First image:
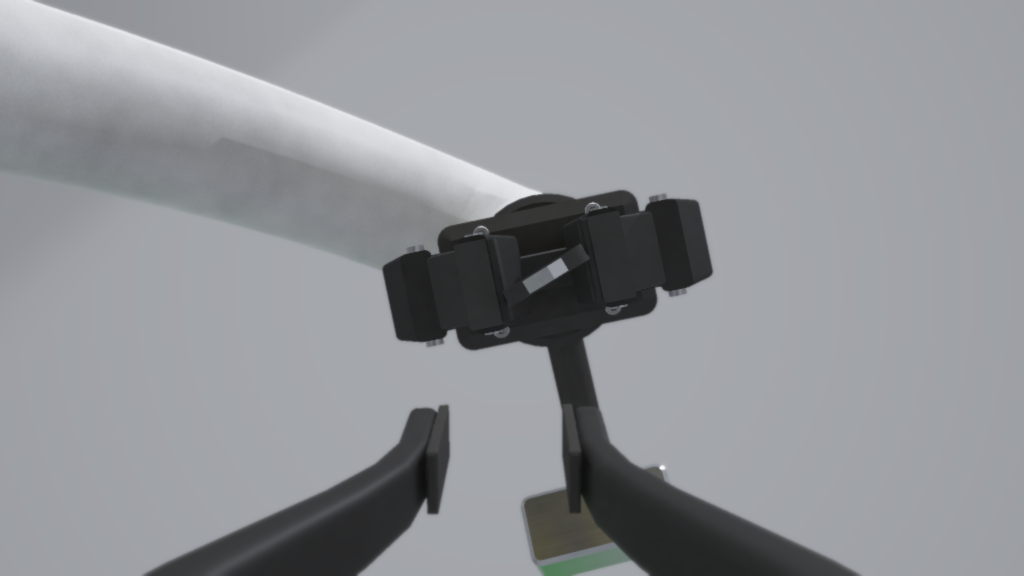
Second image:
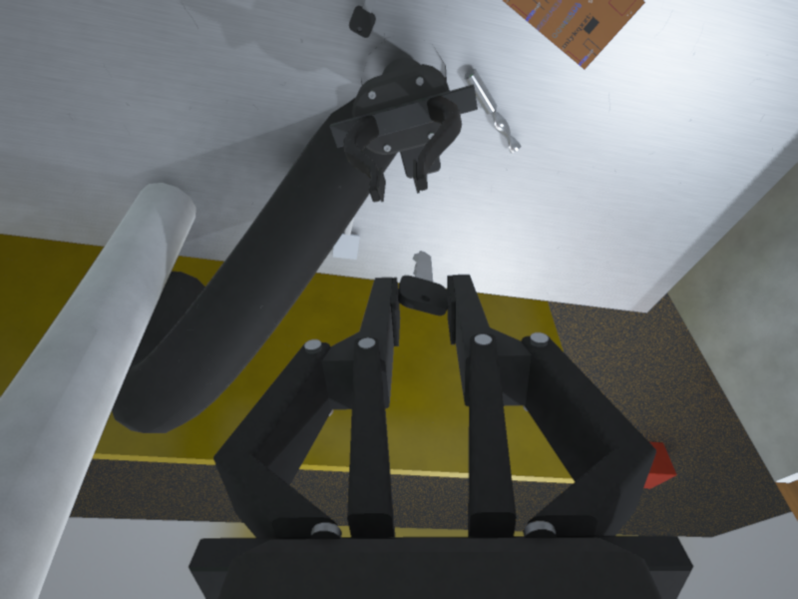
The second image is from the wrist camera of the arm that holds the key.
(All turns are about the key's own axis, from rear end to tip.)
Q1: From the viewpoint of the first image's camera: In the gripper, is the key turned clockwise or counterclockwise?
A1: counterclockwise

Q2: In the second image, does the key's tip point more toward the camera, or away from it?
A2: away

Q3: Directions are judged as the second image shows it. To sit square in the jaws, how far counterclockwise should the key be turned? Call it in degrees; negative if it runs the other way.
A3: 20
